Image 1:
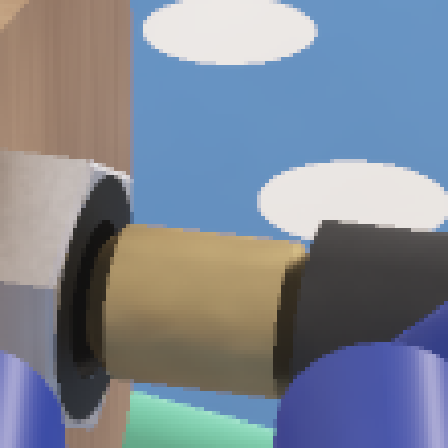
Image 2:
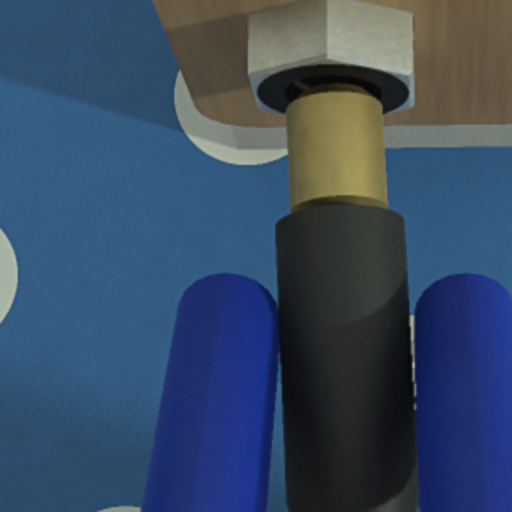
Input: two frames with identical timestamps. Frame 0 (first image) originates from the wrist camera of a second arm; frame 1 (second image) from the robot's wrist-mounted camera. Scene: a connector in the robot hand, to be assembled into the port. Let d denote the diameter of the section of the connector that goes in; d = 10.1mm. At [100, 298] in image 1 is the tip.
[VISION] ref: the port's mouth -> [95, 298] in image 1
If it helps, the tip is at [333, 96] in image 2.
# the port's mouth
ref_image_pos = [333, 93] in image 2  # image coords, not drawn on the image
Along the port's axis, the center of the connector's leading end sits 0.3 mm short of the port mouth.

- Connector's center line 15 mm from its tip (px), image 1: [329, 325]
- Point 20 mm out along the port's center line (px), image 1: [398, 342]
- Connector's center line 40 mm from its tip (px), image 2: [352, 475]
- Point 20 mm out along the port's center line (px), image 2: [332, 278]
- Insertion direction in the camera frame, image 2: [0.00, -0.98, 0.21]
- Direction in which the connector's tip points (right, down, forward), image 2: [-0.05, -0.98, 0.21]
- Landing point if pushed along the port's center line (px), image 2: [333, 93]
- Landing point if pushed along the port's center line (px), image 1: [95, 297]
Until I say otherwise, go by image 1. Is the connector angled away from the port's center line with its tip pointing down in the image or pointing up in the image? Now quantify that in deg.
Down, 1.3°
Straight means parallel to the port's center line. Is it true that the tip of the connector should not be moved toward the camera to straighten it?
Yes
